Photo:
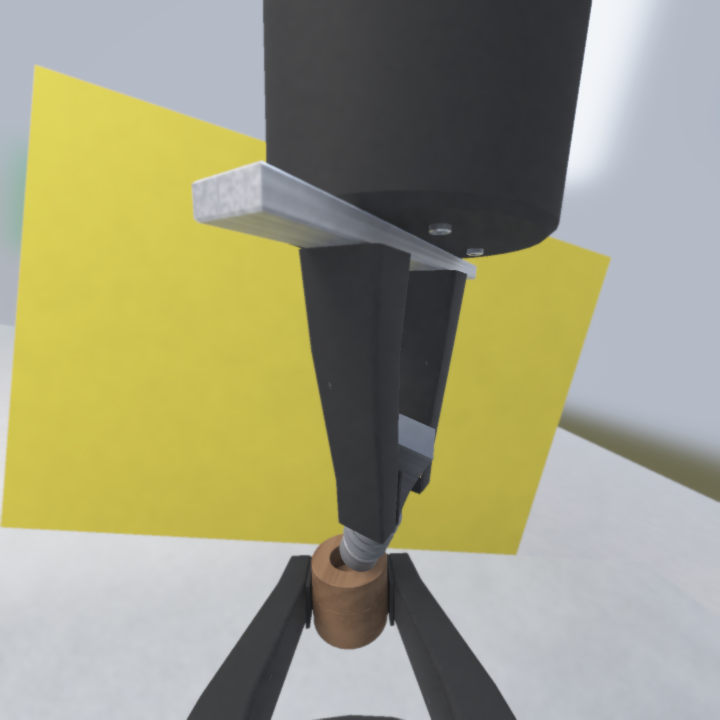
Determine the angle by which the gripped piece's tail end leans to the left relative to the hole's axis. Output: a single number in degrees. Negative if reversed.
-19

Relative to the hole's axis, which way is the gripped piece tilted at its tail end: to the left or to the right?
right
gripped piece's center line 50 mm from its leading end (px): (405, 454)
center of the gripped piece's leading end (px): (357, 552)
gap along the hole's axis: 3.4 mm
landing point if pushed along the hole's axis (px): (358, 560)

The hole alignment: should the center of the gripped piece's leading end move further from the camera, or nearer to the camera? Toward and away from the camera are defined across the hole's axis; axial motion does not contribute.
further

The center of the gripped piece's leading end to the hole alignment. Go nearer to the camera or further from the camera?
further
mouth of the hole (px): (349, 556)

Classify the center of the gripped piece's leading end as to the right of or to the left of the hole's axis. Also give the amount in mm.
right, 3.4 mm
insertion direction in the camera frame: [0.02, 1.00, 0.07]
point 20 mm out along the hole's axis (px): (348, 508)

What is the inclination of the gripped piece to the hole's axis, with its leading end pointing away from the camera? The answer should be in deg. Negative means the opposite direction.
19
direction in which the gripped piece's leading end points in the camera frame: [-0.32, 0.88, 0.36]
